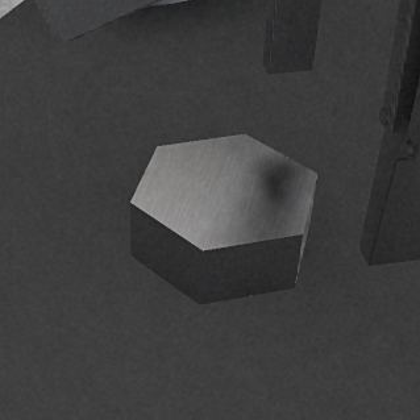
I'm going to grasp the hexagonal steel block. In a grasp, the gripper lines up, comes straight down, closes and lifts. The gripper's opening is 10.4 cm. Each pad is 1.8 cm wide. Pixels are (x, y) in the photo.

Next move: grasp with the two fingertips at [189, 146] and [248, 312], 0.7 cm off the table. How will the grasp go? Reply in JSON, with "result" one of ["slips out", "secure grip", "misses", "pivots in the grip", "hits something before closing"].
{"result": "secure grip"}
